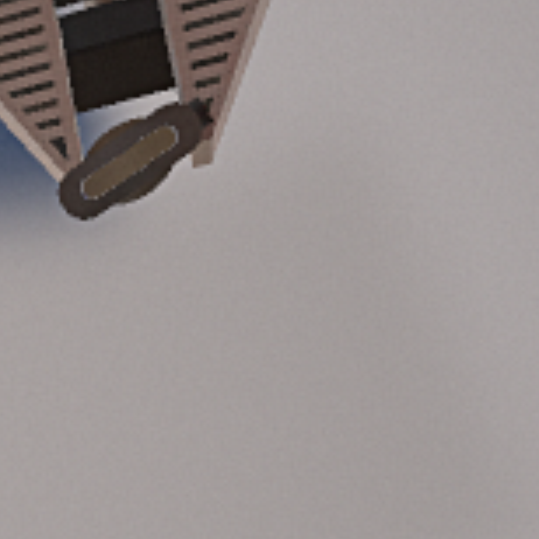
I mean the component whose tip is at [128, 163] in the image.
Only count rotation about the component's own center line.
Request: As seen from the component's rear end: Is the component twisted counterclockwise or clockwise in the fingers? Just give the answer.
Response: Clockwise
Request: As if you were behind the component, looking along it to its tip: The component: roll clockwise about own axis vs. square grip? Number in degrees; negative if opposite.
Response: 21
